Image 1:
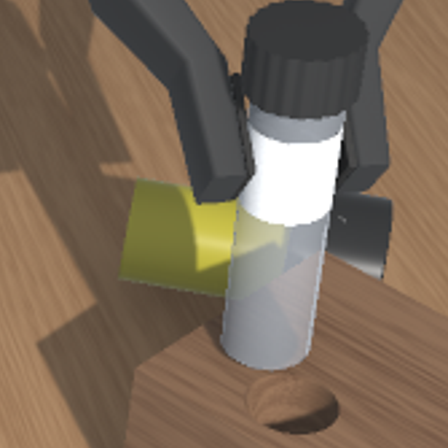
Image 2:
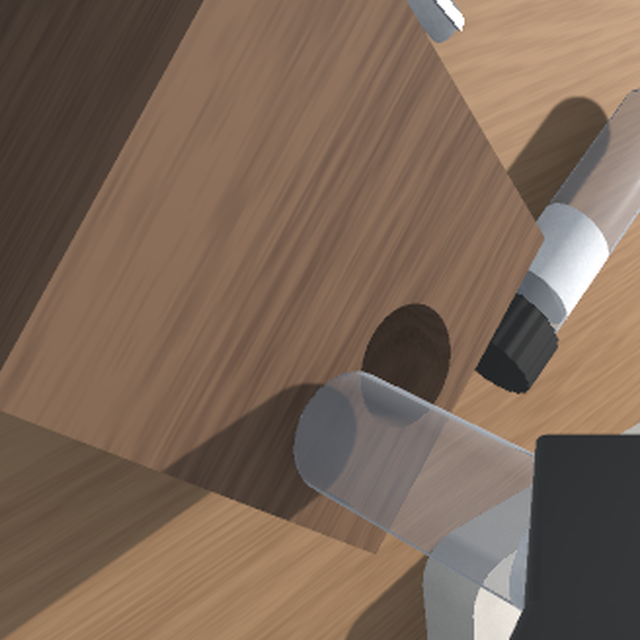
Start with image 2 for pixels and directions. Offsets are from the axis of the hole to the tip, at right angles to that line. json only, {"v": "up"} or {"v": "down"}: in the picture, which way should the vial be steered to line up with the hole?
{"v": "up"}

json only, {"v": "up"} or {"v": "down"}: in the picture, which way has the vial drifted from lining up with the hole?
{"v": "down"}

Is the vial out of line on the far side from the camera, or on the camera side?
On the camera side, 10.7 mm.

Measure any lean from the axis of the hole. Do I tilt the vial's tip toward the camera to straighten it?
No.

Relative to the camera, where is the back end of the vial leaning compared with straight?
Away from the camera
